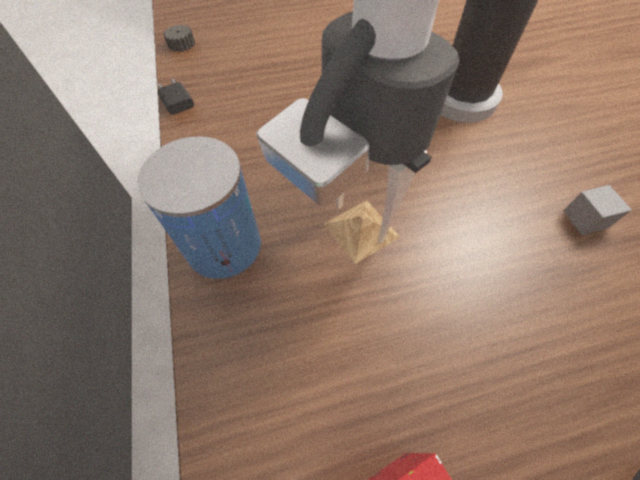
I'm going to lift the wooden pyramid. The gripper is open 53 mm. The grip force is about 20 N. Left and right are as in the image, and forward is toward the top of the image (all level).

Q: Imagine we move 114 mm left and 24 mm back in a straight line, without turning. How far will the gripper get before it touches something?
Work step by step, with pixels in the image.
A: Path of the gripper's tip: (358, 224) to (240, 245)
Height above the table: 16 mm to 16 mm
After 75 mm, a finger hits the can at (233, 152).
Answer: About 75 mm
